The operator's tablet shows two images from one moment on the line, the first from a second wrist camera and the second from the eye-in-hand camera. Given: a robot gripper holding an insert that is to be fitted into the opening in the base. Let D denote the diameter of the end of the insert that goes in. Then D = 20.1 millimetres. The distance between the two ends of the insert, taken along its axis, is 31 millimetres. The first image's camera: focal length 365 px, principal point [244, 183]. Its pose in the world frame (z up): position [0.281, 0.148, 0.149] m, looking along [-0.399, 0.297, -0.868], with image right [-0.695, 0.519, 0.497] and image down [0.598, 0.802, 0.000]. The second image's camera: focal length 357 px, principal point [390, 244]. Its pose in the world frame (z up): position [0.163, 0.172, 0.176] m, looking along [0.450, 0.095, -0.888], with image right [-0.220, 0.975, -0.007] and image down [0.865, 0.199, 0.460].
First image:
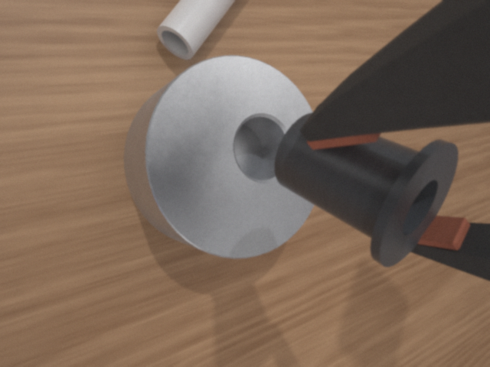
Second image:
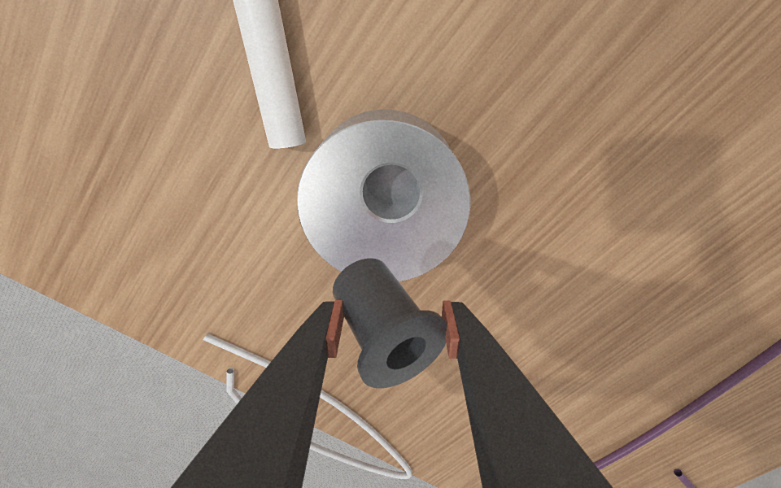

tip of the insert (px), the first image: [303, 151]
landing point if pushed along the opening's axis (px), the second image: [369, 226]
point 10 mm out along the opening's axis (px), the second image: [391, 202]

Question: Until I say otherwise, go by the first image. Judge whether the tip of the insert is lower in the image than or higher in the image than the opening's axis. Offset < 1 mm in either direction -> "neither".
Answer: lower

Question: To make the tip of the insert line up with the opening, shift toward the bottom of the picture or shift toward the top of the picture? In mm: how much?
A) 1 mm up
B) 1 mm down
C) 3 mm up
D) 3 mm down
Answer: C
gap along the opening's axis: 44 mm
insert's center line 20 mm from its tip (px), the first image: [373, 185]
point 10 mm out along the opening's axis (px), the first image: [279, 145]
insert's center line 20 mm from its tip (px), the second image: [388, 325]
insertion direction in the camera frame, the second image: [0.01, -0.46, 0.89]

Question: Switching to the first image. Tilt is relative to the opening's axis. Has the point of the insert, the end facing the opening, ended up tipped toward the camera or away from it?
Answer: Toward the camera

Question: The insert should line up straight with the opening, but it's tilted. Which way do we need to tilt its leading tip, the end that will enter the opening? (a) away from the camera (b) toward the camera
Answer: a

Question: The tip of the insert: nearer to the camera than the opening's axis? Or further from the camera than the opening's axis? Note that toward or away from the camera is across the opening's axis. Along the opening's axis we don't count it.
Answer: nearer
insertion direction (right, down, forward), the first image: [-0.50, 0.00, 0.87]
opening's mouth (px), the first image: [264, 148]
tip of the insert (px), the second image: [361, 283]

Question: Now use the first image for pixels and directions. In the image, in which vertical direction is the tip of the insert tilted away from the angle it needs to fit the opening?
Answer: Up
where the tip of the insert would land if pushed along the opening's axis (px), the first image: [223, 161]
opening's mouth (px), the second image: [391, 194]

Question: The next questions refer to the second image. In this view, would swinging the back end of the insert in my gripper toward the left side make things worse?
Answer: No

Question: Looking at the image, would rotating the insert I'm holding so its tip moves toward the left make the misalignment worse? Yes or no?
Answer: Yes
